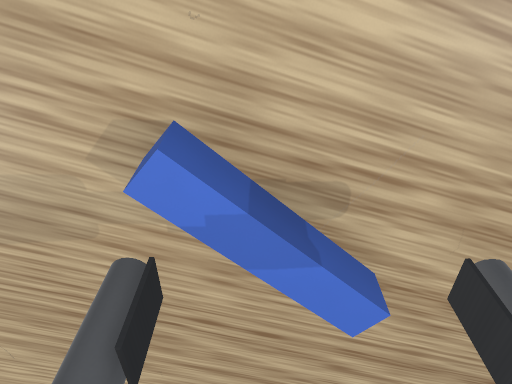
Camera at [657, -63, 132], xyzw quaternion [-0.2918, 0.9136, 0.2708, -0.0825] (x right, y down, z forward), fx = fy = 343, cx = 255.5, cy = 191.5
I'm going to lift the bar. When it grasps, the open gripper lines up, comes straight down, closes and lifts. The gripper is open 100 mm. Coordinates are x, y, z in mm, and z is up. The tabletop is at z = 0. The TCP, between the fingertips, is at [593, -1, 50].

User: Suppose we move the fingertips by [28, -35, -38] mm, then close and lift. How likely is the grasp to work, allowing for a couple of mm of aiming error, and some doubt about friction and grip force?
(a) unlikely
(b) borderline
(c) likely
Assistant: a
